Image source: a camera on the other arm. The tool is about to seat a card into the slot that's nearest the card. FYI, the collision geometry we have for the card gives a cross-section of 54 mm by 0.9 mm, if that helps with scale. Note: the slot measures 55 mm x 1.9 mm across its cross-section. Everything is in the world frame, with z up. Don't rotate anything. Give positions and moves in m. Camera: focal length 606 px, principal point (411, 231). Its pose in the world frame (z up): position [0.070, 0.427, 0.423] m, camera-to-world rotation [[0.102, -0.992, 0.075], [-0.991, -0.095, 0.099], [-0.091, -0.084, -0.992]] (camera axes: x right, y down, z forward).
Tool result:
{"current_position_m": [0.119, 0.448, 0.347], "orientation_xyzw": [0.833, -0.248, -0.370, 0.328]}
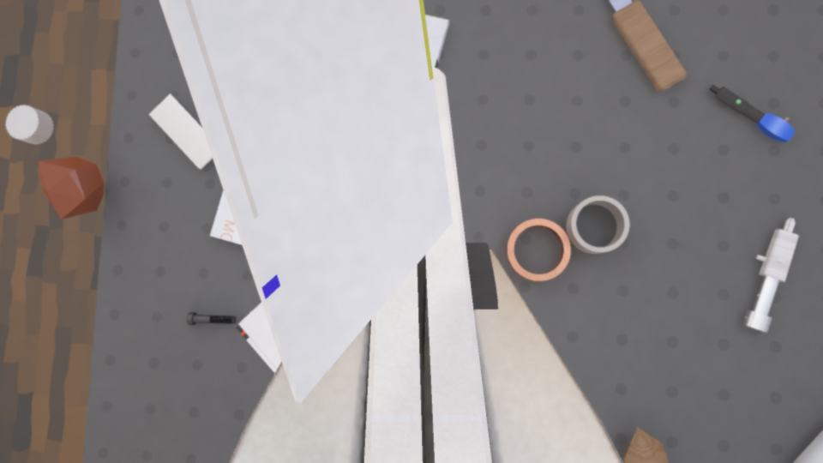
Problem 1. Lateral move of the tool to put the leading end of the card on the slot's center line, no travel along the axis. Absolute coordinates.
[0.118, 0.441, 0.348]
